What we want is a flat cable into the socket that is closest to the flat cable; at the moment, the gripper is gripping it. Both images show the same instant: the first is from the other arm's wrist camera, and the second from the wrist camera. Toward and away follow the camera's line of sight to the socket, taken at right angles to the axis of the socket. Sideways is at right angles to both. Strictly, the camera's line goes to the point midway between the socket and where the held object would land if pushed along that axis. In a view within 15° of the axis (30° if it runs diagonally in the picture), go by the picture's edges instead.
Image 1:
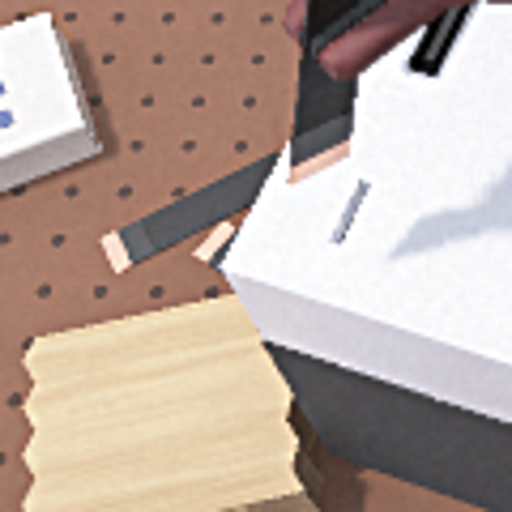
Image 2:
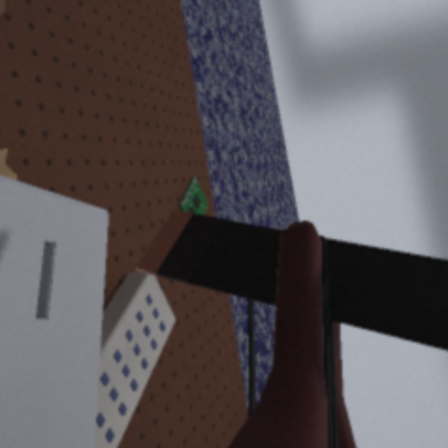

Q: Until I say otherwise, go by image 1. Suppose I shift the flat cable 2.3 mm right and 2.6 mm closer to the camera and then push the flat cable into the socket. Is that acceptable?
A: No. That move goes the wrong way. Tilt the flat cable's tail end 18.9° left and 9.5° closer to the camera, pivoting on its tip. Twist it 25.0° counterclockwise, as seen from its tail end. Move the flat cable 2.3 mm right and 2.6 mm farther from the camera. Then guide it straight in.
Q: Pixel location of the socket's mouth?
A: (350, 211)
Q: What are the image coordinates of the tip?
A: (318, 170)
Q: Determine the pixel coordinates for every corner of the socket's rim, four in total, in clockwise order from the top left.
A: (360, 179), (372, 182), (340, 245), (328, 241)
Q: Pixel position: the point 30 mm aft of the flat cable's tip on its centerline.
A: (338, 11)
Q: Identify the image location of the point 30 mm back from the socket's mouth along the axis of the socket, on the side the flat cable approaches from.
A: (314, 113)
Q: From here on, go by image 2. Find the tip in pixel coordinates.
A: (156, 238)
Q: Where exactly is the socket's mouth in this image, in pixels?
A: (46, 279)
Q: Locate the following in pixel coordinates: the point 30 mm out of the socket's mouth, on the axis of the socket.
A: (219, 250)
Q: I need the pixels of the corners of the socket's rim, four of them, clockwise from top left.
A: (46, 241), (55, 242), (47, 319), (37, 319)
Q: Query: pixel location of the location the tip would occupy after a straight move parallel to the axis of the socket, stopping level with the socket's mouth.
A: (48, 257)
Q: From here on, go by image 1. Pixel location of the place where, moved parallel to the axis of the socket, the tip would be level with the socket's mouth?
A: (342, 230)
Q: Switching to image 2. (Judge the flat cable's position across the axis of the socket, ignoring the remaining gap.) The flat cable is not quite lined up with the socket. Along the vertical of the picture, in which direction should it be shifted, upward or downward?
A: Downward
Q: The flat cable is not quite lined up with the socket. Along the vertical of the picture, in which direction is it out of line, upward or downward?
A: Upward
